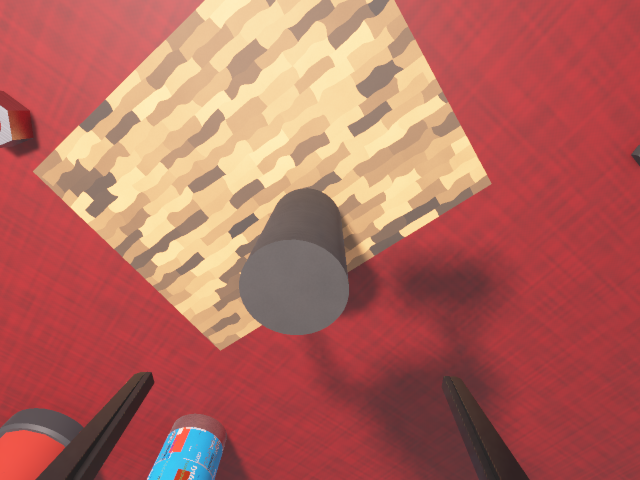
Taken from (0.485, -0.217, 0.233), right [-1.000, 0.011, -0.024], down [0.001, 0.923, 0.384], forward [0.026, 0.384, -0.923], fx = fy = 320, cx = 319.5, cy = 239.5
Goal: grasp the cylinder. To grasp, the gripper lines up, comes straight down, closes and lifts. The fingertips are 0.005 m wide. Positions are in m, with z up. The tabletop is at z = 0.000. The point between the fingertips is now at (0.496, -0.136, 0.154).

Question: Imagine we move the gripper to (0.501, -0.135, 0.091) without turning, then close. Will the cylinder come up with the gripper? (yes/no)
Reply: yes

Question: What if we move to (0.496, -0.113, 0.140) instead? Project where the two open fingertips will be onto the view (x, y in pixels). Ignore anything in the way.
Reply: (184, 391) and (421, 395)

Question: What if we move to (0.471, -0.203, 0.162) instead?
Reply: (182, 178) and (609, 177)

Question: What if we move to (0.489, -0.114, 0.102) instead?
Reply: (229, 328) and (416, 330)

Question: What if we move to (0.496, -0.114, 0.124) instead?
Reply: (198, 359) and (412, 361)

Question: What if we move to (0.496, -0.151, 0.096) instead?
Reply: (208, 257) and (405, 258)

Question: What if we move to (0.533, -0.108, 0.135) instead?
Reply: (104, 390) and (328, 393)

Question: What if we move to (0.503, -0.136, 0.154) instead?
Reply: (134, 375) and (420, 379)
